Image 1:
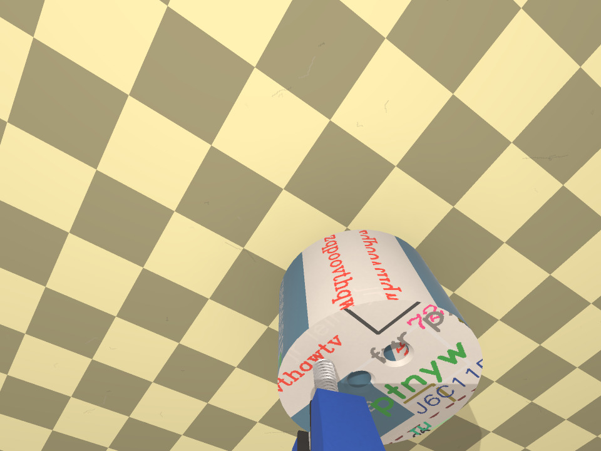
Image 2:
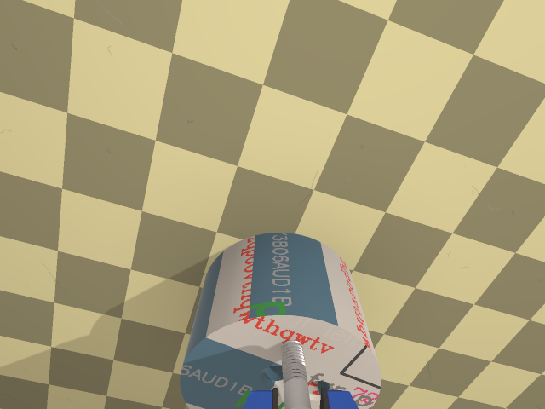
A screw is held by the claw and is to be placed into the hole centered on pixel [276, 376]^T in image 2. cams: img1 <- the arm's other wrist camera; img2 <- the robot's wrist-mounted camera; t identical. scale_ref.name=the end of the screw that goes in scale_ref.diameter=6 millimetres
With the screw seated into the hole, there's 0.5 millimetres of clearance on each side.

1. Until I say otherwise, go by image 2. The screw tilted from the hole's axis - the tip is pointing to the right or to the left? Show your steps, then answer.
Tip at [291, 347]
10 mm back along its center line: [295, 381]
If it were straight, that would be at [293, 381]
The difference has a component of 1.4 px to the right
At about 4.16 px/mm, that's 1.4 / 4.16 = 0.3 mm
Its rear end leans asin(0.3 / 10) = 2° that way, so its tip points to the left
=> Left

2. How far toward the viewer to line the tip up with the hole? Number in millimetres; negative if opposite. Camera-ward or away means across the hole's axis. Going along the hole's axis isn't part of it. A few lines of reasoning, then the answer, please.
Image 2: tip at [291, 347], hole at [276, 376]
Image 1: tip at [323, 366], hole at [359, 382]
Let g be the gap along the axis, d the offset away from image 2's camera, and s the offset to the right in image 2
s ≈ 4.5 mm
In image 2 it looks -6.9 mm out along the axis: 0.81 g + 0.59 d - 0.01 s = -6.9
In image 1 it looks -8.7 mm across the axis (right is positive): 0.9 d + 0.44 s = -8.7
Solving: g = 0.2 mm, d = -11.9 mm
=> -11.9
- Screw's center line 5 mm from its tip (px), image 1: [325, 381]
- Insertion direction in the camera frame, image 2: [0.00, -0.47, 0.88]
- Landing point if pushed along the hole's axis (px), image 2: [291, 346]
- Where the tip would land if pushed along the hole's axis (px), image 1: [323, 365]

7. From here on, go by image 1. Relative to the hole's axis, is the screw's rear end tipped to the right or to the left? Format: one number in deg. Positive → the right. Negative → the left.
0

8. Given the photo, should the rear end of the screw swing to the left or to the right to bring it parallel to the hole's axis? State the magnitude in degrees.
0°
